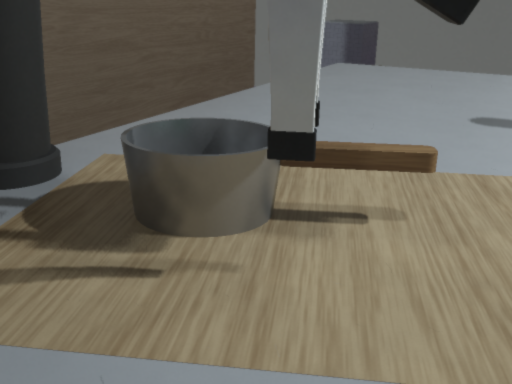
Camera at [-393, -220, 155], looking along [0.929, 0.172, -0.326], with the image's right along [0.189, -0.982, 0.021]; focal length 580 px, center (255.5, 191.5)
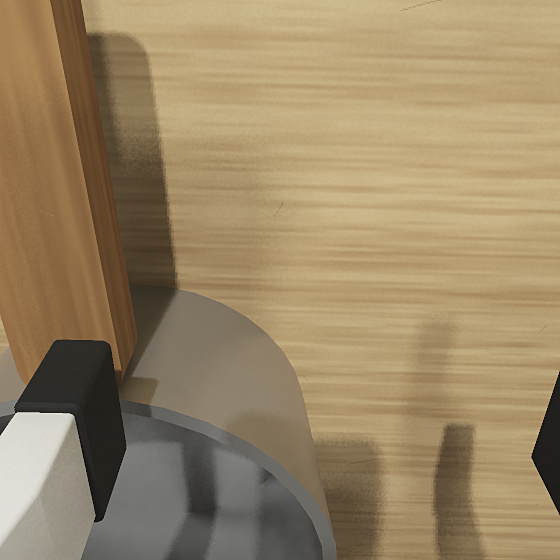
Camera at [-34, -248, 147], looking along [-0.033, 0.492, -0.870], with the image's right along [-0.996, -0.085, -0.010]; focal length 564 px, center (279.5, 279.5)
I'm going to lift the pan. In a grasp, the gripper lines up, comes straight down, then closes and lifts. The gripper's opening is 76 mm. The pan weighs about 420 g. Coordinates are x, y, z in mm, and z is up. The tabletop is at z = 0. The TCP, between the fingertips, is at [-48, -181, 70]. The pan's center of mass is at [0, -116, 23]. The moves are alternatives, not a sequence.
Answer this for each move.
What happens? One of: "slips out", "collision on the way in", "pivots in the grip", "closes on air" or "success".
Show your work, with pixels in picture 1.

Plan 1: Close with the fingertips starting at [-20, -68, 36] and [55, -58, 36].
Open fingertips: [141, 166] and [163, 140]
Their height above the table: 36 mm
Way in: a finger hits the pan at [121, 137].
Answer: collision on the way in

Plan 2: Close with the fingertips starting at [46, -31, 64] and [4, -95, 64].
Open fingertips: [127, 107] and [187, 122]
Their height above the table: 64 mm
Way in: clear.
Between the pads: nothing. They close 6 mm short of it.
Answer: closes on air
